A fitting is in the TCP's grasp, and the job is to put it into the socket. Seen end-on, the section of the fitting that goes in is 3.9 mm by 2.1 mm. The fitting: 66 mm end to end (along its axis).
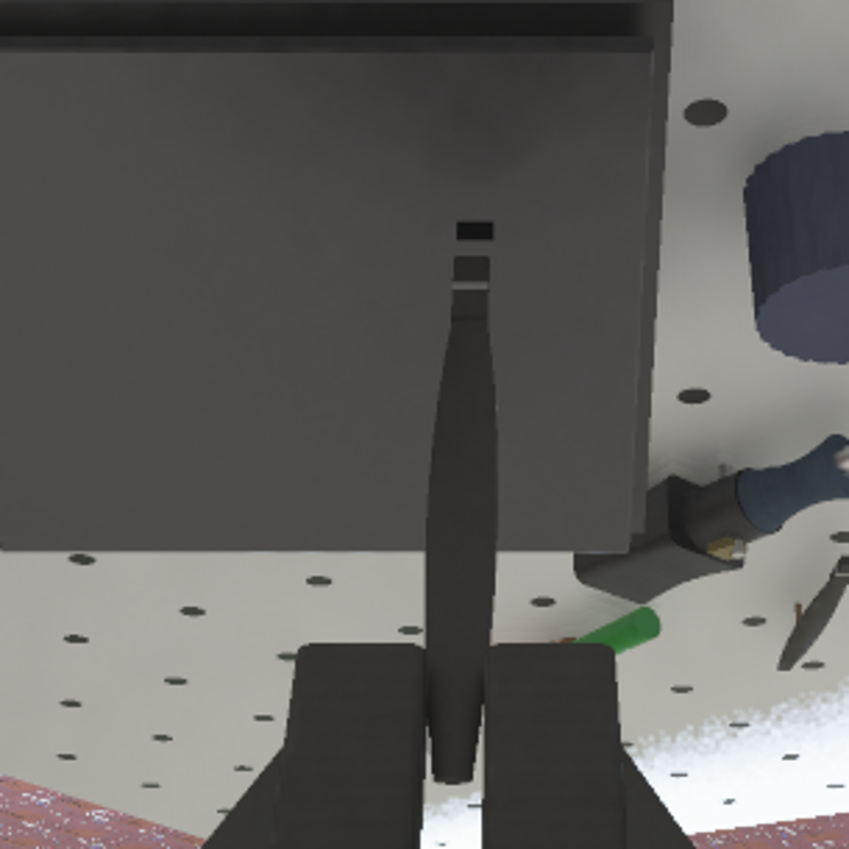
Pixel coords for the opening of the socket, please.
(475, 231)
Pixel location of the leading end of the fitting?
(471, 263)
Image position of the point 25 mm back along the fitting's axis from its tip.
(466, 419)
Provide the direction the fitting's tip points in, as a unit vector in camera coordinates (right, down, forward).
[0.00, -0.62, 0.78]
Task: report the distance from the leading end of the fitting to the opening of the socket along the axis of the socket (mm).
12.1
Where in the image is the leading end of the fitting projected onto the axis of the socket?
(473, 285)
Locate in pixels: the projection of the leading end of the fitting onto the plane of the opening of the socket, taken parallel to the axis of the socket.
(474, 209)
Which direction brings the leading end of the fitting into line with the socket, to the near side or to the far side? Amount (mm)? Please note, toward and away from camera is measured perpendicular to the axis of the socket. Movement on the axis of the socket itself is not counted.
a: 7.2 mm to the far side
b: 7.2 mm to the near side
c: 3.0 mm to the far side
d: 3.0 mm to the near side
c
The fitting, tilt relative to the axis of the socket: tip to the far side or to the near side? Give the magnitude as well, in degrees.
7° to the near side
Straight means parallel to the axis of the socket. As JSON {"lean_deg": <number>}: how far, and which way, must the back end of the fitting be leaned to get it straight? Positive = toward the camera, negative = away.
{"lean_deg": 7}
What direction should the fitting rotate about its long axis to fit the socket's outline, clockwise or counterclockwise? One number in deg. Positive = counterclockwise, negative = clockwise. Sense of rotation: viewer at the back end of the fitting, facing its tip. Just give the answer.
0
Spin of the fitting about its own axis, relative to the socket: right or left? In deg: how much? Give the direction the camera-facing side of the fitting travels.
0°
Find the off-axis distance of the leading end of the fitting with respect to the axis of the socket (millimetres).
3.0
